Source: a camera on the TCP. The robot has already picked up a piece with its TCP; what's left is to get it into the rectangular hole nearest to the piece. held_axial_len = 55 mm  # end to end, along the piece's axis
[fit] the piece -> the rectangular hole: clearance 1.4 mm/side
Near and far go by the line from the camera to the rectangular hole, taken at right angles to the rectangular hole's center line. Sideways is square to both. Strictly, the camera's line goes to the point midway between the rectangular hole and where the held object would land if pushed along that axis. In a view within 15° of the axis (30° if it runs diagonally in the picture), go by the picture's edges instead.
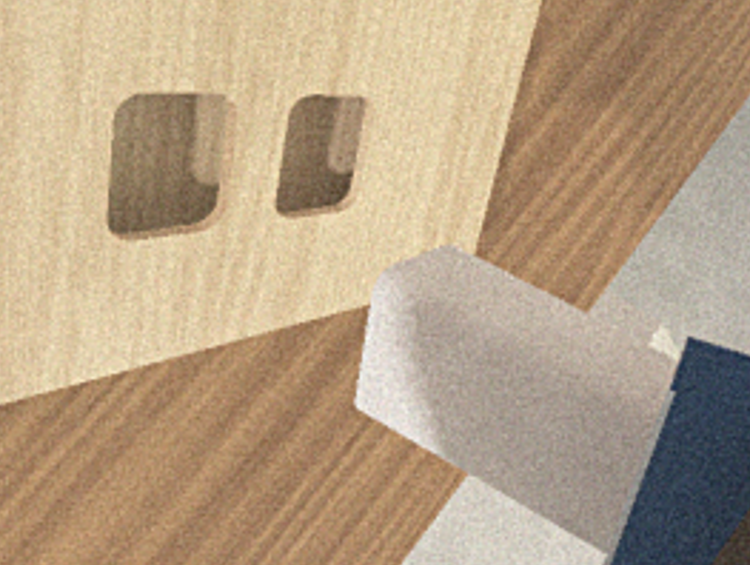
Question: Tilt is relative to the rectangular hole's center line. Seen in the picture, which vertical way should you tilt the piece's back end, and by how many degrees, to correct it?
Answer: Down, 6°
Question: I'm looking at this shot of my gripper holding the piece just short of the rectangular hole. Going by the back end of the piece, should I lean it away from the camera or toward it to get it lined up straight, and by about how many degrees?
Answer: Toward the camera, 5°
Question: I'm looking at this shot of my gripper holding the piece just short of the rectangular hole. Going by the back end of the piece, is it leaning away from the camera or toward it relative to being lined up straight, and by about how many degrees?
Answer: Away from the camera, 5°
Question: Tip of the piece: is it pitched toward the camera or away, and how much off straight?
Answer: Toward, 5°
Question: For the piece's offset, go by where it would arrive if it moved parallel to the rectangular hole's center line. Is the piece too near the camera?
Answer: Yes
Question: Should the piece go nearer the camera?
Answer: No
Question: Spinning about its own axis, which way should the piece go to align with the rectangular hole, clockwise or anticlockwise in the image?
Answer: It should go clockwise.
